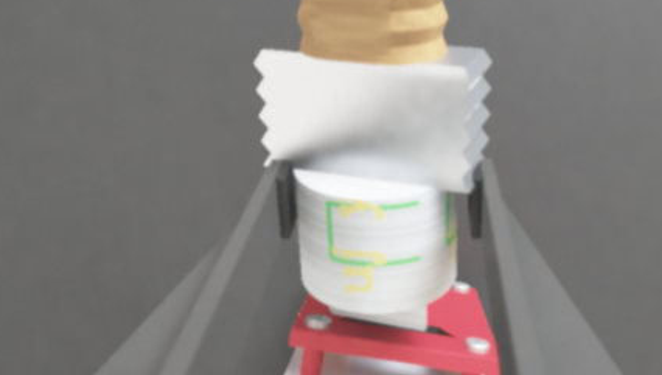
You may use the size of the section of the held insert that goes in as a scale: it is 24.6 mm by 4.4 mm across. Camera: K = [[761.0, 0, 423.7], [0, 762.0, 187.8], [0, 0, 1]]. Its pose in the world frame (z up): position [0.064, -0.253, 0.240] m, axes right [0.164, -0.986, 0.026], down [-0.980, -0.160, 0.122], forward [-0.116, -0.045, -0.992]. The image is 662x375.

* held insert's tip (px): [380, 317]
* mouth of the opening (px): [397, 324]
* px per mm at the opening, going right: 4.0
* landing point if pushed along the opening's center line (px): [378, 332]
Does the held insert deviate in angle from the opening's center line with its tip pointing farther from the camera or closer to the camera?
farther
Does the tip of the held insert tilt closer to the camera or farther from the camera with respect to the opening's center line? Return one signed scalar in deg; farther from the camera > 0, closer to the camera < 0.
18
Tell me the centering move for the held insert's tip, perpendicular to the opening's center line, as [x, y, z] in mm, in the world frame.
[0.0, -4.7, -8.8]
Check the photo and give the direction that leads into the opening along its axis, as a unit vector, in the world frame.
[-1.00, 0.00, 0.00]
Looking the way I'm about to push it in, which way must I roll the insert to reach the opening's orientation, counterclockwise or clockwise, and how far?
Counterclockwise, 18°.
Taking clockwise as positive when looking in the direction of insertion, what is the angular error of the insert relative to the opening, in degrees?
18°
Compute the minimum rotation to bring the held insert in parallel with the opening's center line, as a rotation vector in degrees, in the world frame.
[0, 18, -10]
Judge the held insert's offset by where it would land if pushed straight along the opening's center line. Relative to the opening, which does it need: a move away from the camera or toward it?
away
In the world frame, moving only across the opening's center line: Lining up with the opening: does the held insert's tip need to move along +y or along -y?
-y
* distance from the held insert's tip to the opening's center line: 10.0 mm
